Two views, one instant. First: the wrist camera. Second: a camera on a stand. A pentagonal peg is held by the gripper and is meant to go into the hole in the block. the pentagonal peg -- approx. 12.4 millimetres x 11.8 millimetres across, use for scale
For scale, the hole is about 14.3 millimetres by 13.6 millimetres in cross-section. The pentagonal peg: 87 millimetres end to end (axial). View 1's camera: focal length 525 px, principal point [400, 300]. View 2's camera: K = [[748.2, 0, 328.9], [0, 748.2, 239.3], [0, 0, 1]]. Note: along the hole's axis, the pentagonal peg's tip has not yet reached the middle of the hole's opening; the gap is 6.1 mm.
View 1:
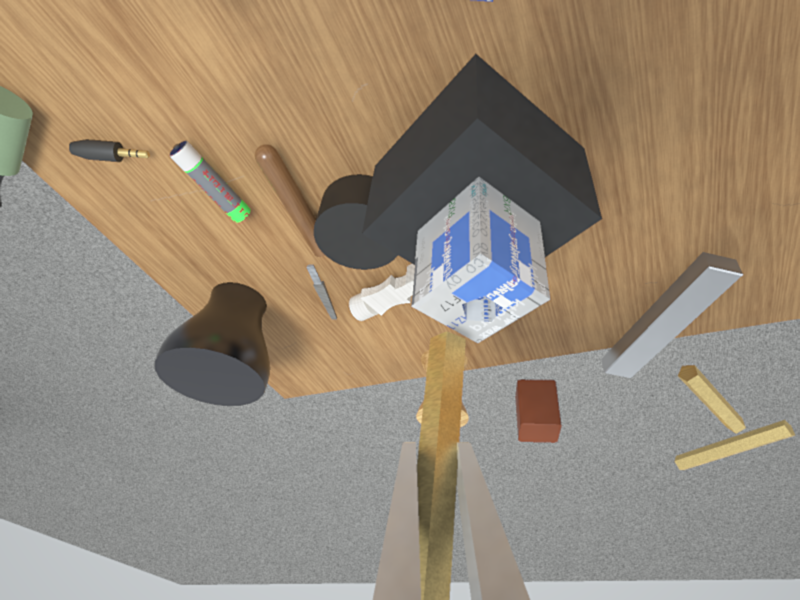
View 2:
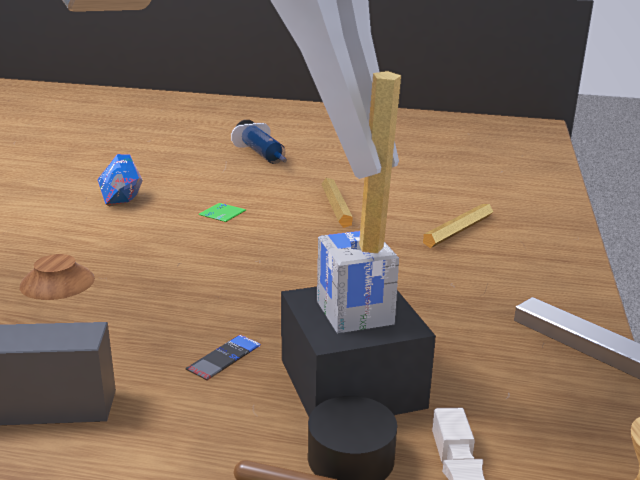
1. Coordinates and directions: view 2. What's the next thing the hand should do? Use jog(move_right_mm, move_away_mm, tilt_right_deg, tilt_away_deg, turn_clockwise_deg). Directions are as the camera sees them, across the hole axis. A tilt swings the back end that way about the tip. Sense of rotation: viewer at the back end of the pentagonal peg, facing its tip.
jog(-4.3, 14.8, -2, 4, 10)
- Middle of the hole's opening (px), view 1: [481, 310]
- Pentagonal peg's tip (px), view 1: [448, 341]
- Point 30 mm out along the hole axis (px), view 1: [483, 385]
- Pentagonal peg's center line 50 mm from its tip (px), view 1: [436, 482]
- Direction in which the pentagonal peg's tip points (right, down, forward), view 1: [0.13, -0.80, 0.59]
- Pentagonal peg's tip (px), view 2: [371, 247]
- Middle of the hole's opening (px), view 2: [362, 245]
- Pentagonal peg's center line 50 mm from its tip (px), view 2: [379, 154]
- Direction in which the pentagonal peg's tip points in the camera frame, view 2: [-0.05, 0.87, 0.49]
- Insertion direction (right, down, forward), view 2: [-0.02, 0.91, 0.42]
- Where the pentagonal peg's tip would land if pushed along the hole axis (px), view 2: [370, 258]
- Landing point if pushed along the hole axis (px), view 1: [448, 327]
